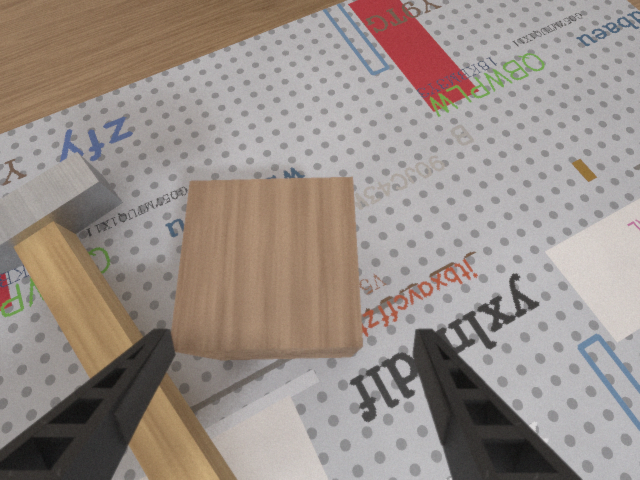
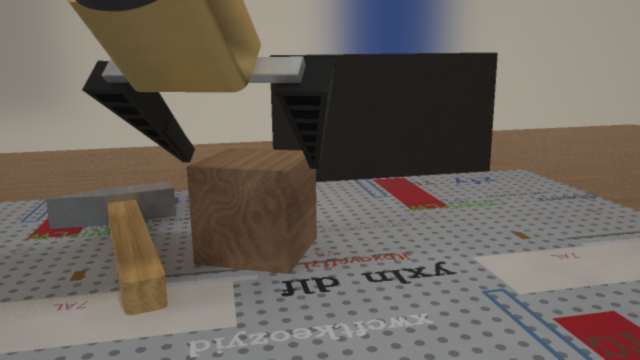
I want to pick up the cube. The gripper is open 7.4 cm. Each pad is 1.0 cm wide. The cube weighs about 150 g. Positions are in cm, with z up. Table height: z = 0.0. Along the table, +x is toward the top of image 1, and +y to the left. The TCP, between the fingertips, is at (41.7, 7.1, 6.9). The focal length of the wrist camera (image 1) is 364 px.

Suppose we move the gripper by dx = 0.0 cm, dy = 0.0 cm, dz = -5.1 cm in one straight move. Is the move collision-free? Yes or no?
No

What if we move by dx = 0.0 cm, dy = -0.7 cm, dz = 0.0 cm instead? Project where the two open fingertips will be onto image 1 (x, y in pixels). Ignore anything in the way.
(195, 341) and (437, 341)

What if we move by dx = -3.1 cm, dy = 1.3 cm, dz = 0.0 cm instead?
(110, 458) and (376, 459)

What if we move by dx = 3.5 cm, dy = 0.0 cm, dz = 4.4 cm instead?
(121, 165) and (442, 162)
